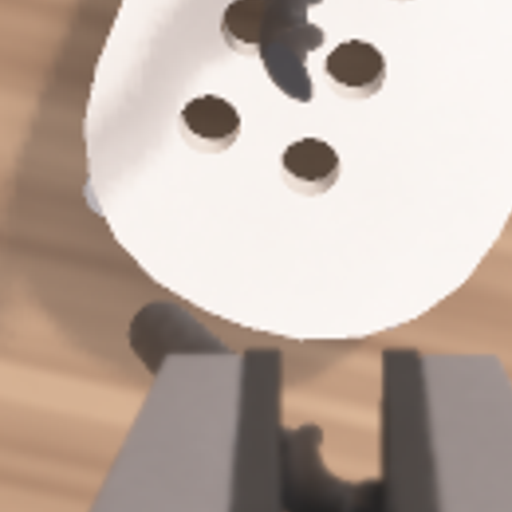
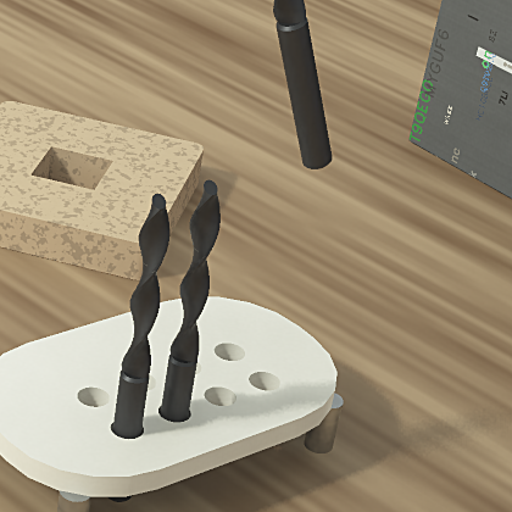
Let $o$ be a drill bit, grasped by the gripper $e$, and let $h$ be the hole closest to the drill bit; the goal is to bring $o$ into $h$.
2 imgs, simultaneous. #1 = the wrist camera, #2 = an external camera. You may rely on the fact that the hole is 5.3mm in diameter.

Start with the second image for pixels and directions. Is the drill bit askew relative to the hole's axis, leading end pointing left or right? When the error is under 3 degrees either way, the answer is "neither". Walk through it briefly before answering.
Leading end at (317, 162)
20 mm back along its center line: (296, 47)
If it were straight, that would be at (342, 39)
The difference has a component of 43.7 px left
At about 6.99 px/mm, that's 43.7 / 6.99 = 6.3 mm
Its back end leans asin(6.3 / 20) = 18° that way, so its leading end points right
So: right

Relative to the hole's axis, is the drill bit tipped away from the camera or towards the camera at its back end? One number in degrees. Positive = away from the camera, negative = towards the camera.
-9
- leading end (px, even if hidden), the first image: (160, 332)
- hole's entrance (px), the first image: (209, 125)
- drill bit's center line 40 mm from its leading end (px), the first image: (296, 468)
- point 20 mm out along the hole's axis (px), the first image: (196, 208)
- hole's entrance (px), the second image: (264, 381)
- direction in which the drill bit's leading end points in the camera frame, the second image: [0.25, 0.72, 0.64]
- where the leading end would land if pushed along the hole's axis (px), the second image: (273, 381)
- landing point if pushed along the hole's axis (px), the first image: (196, 135)
